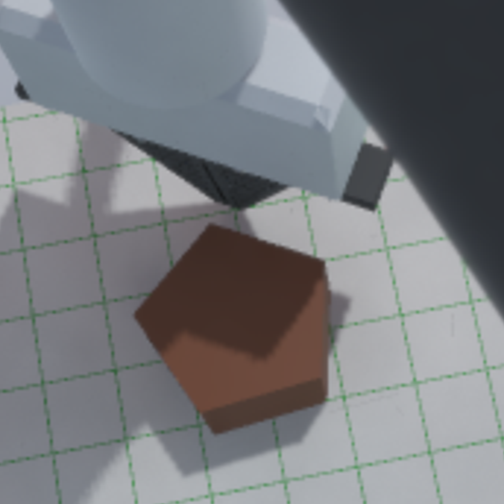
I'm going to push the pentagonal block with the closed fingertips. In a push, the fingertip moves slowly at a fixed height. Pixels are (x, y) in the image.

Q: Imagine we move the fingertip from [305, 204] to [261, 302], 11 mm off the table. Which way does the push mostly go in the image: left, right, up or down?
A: down

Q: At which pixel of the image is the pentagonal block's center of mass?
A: [243, 331]

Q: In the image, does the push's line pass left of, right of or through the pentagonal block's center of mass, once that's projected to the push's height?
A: Through it

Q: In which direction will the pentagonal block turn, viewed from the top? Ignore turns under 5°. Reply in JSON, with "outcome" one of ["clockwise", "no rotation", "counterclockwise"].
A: {"outcome": "no rotation"}
